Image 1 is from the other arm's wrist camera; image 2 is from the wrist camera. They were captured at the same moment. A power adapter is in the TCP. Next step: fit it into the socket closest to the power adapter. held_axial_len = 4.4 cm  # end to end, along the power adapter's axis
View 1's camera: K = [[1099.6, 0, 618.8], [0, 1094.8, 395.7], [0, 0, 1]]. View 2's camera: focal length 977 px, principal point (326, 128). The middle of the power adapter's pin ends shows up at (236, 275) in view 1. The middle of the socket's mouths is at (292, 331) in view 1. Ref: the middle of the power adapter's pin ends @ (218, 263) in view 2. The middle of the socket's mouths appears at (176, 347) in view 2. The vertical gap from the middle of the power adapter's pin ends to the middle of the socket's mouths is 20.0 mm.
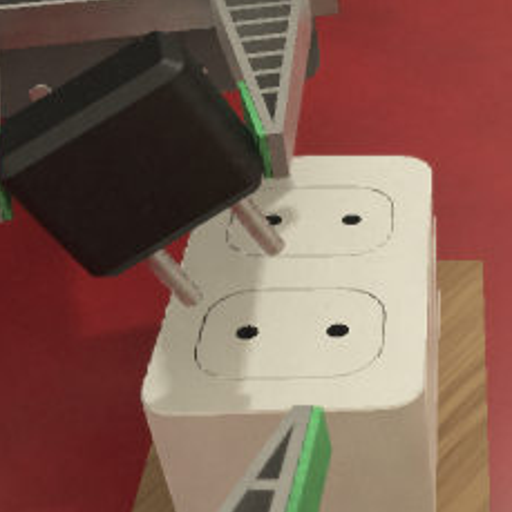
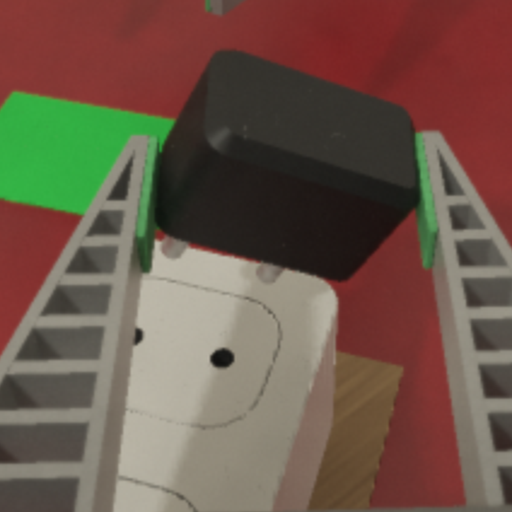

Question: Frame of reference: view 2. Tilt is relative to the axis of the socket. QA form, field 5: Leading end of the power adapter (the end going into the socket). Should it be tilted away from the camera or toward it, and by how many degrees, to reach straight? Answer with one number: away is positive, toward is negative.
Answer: -11°
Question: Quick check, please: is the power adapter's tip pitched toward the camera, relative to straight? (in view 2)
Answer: No
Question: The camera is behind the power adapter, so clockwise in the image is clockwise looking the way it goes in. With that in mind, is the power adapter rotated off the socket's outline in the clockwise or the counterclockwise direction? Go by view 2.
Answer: It's rotated off in the counterclockwise direction.
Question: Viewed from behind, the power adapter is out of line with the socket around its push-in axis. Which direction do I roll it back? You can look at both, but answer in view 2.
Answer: Clockwise
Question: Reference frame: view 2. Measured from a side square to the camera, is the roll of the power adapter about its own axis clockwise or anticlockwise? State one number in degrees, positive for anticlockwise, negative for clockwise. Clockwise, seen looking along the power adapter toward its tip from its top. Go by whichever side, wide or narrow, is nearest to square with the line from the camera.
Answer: 26
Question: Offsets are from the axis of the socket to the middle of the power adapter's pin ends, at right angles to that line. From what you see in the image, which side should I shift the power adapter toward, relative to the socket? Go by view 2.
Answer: The left
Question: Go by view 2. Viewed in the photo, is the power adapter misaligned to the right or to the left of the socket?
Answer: Right
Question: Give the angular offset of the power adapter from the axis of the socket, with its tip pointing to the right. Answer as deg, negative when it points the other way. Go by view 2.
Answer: -24
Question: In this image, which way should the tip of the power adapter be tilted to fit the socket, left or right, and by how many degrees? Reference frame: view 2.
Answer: Right, 24 degrees
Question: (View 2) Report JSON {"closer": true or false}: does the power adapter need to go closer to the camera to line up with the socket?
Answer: {"closer": true}
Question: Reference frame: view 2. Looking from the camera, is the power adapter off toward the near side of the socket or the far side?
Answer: Far side
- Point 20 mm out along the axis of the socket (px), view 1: (279, 255)
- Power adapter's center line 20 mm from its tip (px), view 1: (170, 199)
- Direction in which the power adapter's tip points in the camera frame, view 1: [0.38, 0.64, 0.67]
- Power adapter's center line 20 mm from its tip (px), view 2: (261, 204)
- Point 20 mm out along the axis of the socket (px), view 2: (167, 282)
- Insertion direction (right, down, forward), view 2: [-0.02, 0.75, 0.67]
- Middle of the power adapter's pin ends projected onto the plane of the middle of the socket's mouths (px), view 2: (224, 328)
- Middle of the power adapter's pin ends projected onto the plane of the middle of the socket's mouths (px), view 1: (252, 352)
